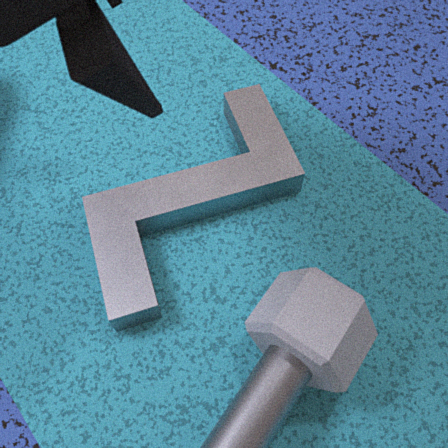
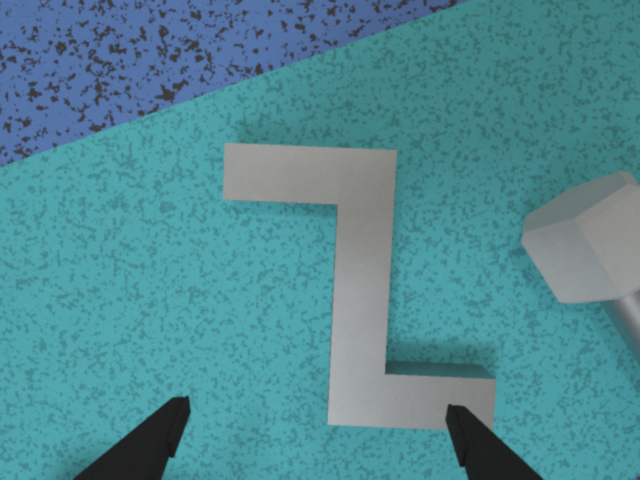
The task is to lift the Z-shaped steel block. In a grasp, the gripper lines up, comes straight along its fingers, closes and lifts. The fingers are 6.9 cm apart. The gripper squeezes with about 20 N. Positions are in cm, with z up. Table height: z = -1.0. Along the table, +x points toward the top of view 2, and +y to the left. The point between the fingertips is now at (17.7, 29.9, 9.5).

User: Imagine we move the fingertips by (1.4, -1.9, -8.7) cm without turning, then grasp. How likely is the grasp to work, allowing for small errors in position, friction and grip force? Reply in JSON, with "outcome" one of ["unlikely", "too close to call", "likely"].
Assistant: {"outcome": "too close to call"}
